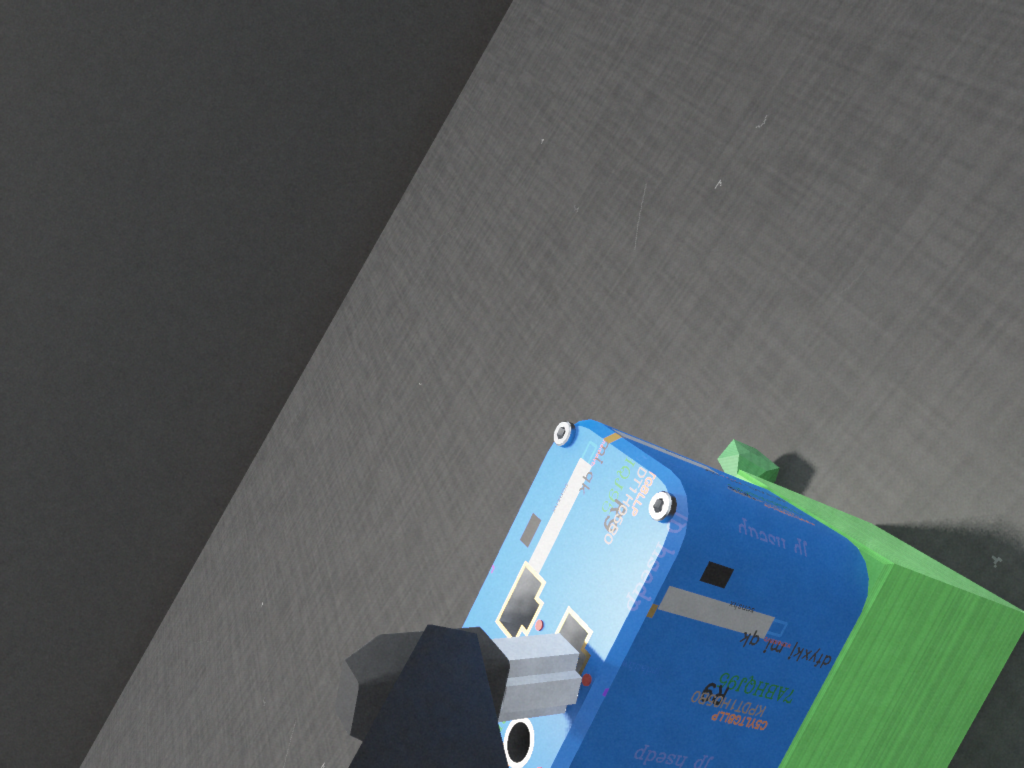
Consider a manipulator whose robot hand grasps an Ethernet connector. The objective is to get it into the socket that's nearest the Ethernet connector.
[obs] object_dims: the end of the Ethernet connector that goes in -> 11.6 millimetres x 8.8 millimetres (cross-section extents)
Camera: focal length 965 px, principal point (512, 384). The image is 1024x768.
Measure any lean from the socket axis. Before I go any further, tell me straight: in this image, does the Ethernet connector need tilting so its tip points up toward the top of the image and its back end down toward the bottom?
No
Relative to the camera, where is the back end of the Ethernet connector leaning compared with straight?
Away from the camera
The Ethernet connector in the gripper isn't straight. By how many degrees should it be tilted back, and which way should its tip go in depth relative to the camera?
4°, tip away from the camera
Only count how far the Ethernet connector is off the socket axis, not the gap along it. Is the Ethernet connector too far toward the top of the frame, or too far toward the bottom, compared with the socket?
Too far toward the bottom
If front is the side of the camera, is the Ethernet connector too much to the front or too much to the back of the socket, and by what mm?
Too much to the front, 3.2 mm.
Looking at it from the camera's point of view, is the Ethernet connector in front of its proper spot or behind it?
front
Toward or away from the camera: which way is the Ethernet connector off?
Toward the camera
